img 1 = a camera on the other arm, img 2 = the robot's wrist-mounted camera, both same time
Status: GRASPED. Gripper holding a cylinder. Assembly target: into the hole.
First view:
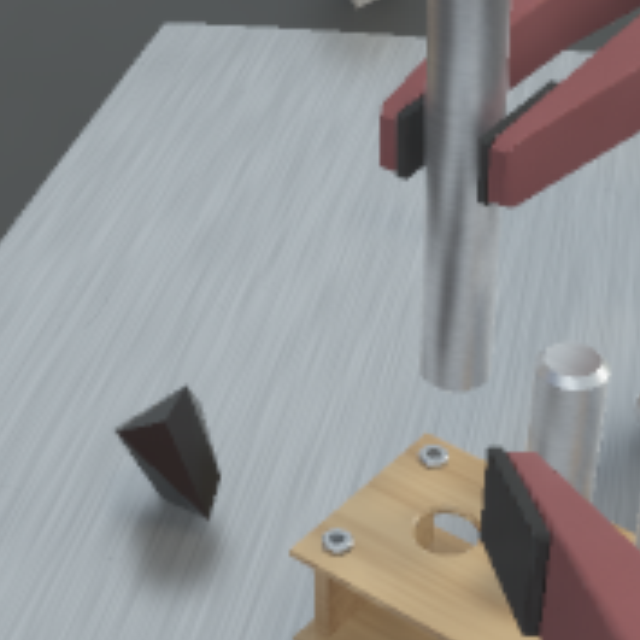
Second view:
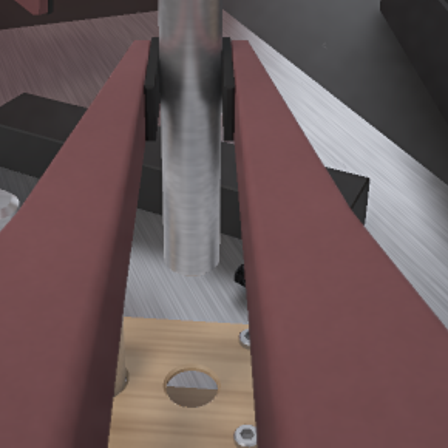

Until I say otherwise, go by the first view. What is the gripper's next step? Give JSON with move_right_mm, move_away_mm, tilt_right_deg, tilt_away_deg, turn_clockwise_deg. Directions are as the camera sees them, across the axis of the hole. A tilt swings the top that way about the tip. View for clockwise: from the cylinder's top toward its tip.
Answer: {"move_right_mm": -0.1, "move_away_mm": 0.0, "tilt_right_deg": 0, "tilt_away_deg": 0, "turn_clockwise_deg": 0}
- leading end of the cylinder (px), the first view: (455, 376)
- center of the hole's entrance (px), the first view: (446, 529)
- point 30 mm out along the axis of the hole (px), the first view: (454, 385)
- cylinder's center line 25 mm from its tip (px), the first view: (461, 235)
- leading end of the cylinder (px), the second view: (191, 263)
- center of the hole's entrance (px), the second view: (191, 385)
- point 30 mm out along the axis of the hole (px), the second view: (192, 270)
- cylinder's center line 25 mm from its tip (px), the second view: (191, 151)
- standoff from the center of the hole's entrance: 32 mm
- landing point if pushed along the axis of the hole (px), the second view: (191, 385)
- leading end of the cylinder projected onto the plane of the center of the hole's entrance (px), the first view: (447, 530)

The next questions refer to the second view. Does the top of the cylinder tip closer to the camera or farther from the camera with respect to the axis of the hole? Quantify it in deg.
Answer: 0.2° farther
